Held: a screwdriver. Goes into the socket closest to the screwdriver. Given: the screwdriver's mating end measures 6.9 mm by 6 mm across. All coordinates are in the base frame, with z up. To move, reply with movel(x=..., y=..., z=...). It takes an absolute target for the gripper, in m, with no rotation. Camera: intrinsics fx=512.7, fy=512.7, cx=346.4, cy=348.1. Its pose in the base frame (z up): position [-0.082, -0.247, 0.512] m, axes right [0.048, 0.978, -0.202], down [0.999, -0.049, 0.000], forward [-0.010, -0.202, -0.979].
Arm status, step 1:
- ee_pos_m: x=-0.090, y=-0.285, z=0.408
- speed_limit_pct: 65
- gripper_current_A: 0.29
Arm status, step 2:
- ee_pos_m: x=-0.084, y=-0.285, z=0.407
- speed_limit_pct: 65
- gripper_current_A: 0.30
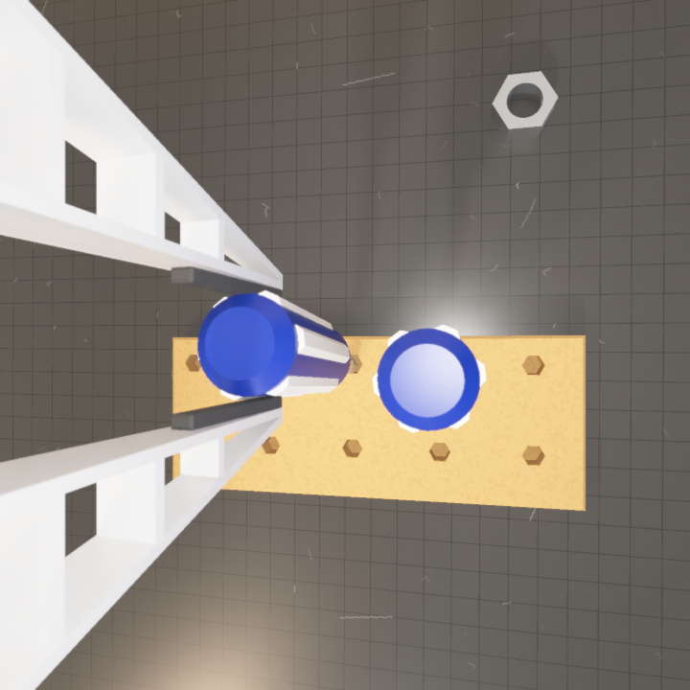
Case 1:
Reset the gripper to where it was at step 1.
movel(x=-0.090, y=-0.285, z=0.408)
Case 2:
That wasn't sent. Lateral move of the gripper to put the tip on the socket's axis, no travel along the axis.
movel(x=-0.085, y=-0.284, z=0.407)
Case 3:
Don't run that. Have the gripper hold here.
movel(x=-0.084, y=-0.285, z=0.407)
